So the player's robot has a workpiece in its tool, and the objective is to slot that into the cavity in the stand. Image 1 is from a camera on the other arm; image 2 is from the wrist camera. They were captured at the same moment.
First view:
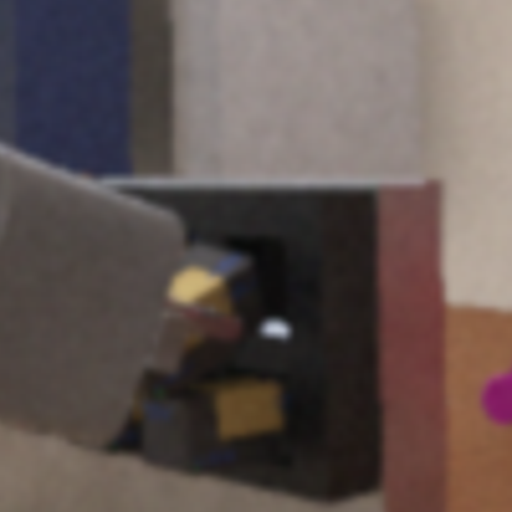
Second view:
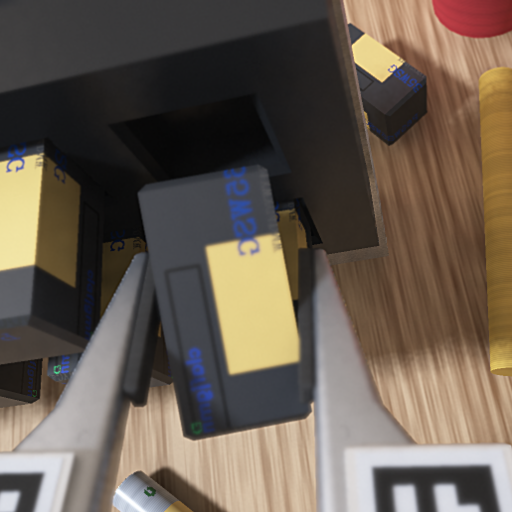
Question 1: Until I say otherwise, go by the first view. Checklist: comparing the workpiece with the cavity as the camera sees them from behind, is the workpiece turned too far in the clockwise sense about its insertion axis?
Yes

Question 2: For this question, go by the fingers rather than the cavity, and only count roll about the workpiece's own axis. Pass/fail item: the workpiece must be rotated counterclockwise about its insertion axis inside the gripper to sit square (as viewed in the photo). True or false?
True

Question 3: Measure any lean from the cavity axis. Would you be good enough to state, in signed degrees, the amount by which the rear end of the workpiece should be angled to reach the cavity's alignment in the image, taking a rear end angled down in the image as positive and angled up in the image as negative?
-22°

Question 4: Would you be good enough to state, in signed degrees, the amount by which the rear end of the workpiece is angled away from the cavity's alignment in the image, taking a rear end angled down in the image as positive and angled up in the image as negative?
+22°
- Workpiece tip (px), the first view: (234, 284)
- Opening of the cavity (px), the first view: (253, 283)
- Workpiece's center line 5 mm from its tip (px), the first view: (217, 295)
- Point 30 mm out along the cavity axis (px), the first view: (137, 293)
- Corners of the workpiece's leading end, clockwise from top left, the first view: (203, 246), (253, 261), (265, 322), (216, 306)
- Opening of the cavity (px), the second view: (207, 150)
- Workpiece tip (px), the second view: (208, 183)
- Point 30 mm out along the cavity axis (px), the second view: (215, 357)
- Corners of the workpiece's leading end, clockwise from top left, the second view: (146, 184), (258, 164), (261, 182), (166, 199)
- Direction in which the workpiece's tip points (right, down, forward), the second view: [-0.18, -0.98, 0.00]
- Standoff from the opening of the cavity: 5.4 mm
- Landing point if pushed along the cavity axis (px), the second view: (207, 150)
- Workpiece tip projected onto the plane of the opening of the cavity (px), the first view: (253, 282)
